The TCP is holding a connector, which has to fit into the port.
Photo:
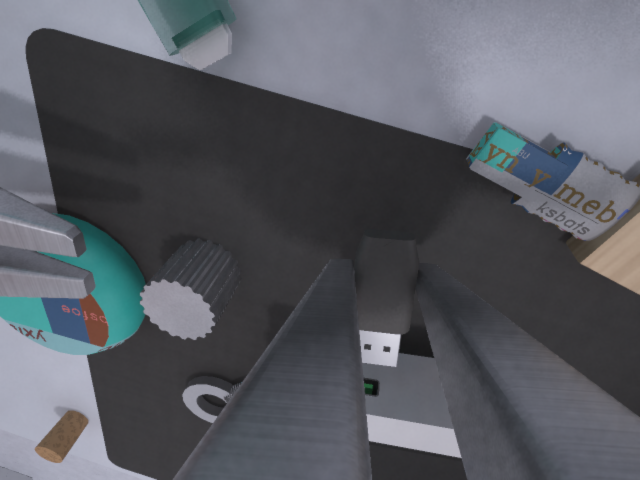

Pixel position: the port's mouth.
(356, 385)
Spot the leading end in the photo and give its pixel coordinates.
(375, 360)
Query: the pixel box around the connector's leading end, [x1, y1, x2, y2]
[354, 352, 396, 367]
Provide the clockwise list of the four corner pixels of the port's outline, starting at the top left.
(337, 374), (378, 381), (377, 395), (335, 388)
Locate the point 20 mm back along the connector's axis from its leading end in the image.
(382, 298)
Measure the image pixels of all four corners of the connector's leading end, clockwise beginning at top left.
(354, 352), (395, 357), (396, 367), (354, 362)
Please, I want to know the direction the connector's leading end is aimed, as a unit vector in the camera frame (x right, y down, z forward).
[-0.04, 0.94, 0.35]
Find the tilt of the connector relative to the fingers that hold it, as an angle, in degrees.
92
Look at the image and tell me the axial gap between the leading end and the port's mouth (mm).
12
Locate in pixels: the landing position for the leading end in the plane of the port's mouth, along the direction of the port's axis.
(372, 386)
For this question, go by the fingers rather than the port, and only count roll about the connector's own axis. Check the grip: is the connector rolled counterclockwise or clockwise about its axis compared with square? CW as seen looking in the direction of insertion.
clockwise
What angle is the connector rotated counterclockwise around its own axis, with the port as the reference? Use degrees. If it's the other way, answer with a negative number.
+3
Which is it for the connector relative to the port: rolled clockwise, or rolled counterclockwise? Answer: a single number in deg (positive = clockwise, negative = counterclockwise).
-3
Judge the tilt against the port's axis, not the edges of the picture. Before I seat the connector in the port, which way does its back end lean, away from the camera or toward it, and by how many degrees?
Away from the camera, by 13 degrees.
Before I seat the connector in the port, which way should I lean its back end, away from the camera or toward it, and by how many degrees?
Toward the camera, by 13 degrees.
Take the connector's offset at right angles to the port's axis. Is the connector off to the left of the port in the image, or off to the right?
It's off to the right.
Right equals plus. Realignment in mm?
-5 mm
